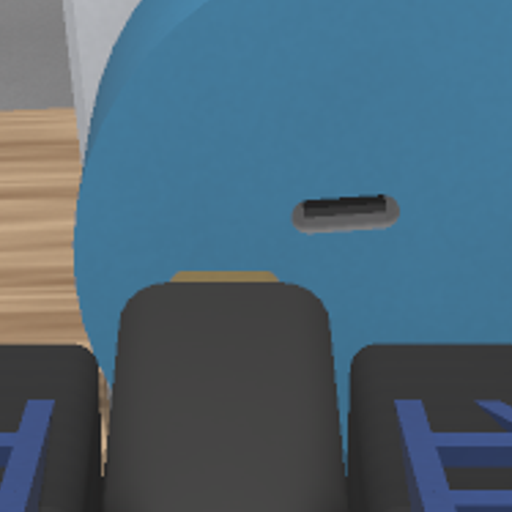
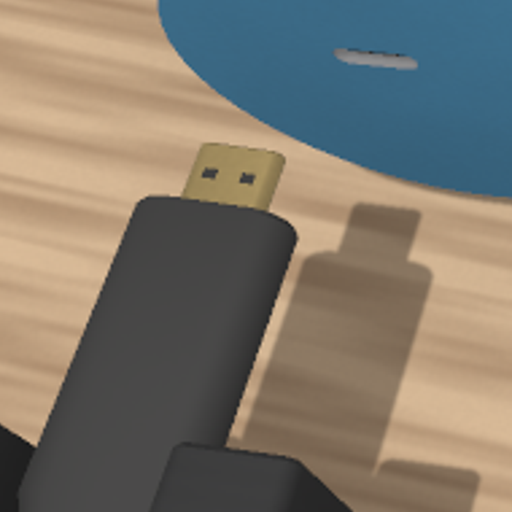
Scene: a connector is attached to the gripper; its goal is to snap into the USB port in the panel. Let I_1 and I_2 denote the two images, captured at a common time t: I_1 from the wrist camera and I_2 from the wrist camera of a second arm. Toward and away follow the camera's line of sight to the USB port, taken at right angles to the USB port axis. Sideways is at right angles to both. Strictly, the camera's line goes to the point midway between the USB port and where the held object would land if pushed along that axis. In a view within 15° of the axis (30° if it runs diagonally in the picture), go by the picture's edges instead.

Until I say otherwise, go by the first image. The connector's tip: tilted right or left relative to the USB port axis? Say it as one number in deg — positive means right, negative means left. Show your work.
Tip at (224, 284)
30 mm back along its center line: (224, 483)
If it were straight, that would be at (224, 481)
The difference has a component of 0.2 px left
At about 15.92 px/mm, that's 0.2 / 15.92 = 0.0 mm
Its rear end leans asin(0.0 / 30) = 0° that way
=> 0
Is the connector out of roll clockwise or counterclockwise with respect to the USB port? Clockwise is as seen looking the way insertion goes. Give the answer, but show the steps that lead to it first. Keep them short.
Across its tip, its midline runs from (170, 284) to (278, 284)
Matched to the USB port, that would run from (170, 288) to (278, 280)
So it's rolled about 4° clockwise
=> Clockwise
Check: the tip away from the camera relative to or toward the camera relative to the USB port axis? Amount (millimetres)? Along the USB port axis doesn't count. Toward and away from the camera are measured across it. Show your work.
The first image: tip at (224, 284), USB port at (345, 214)
The second image: tip at (244, 151), USB port at (375, 59)
Let g be the gap along the axis, d the offset away from the first image's camera, and s the offset to the right in the first image
s ≈ -9.7 mm
In the first image it looks 3.9 mm out along the axis: 0.38 g + 0.92 d + 0.07 s = 3.9
In the second image it looks 12.4 mm out along the axis: 0.9 g + 0.39 d - 0.19 s = 12.4
Solving: g = 11.7 mm, d = 0.2 mm
=> Away, 0.2 mm
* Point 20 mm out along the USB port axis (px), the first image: (359, 320)
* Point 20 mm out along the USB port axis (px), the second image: (312, 239)
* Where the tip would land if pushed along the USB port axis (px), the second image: (283, 50)
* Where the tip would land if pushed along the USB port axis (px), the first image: (224, 225)
